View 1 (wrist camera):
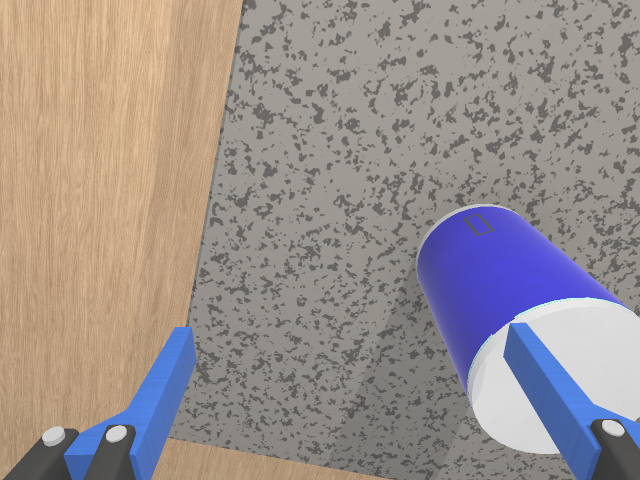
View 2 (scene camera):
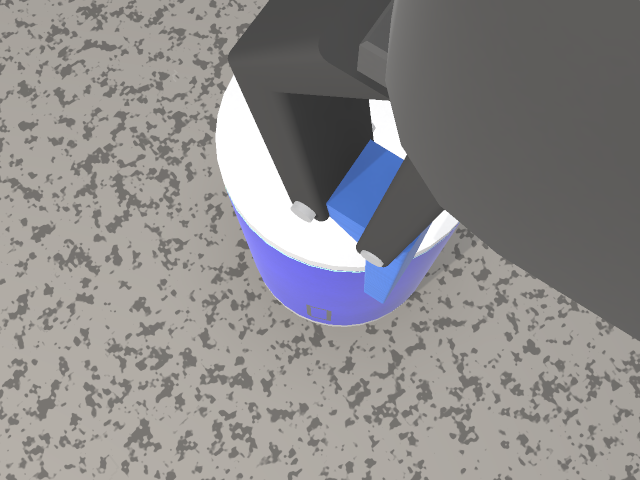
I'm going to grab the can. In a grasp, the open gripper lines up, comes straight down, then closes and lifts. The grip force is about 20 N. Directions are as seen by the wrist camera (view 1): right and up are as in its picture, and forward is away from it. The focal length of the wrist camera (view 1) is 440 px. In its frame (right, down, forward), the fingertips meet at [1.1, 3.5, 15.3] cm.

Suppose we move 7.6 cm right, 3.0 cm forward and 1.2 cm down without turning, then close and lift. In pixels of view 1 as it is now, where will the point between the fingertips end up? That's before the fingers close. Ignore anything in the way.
[528, 354]

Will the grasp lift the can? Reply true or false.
true

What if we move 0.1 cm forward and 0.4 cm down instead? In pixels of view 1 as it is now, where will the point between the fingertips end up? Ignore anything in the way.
[350, 352]

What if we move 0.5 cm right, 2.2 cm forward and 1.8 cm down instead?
[360, 374]
